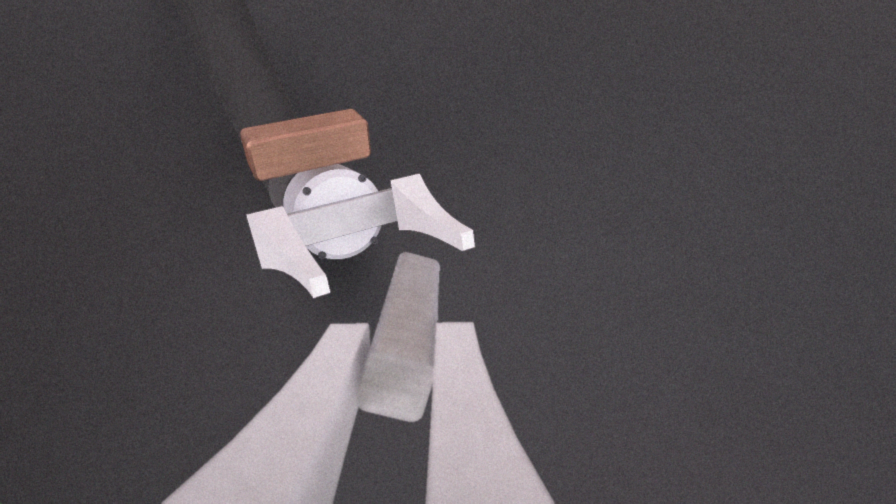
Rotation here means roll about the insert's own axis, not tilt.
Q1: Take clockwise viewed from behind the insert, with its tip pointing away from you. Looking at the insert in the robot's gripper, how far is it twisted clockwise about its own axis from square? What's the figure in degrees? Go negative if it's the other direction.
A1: 16
